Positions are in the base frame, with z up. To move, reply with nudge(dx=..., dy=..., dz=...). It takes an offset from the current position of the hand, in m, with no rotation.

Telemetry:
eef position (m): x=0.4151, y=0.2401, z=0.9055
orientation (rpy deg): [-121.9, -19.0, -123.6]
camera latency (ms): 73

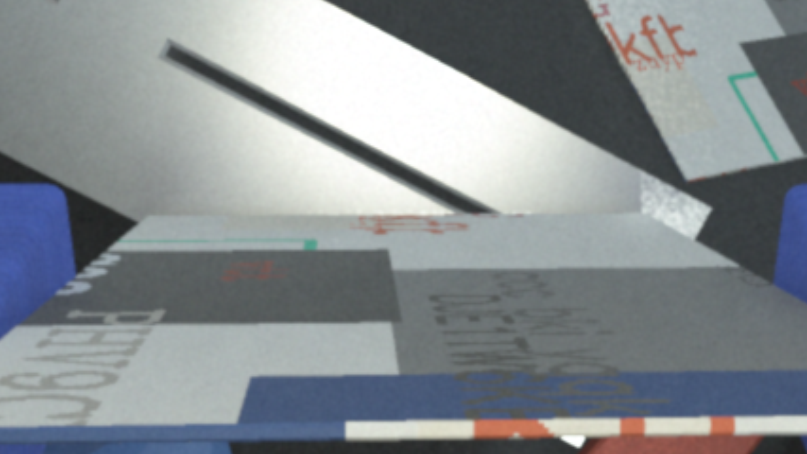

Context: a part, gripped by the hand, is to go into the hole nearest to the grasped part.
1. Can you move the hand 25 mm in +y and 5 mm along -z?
nudge(dx=0.0000, dy=0.0250, dz=-0.0050)
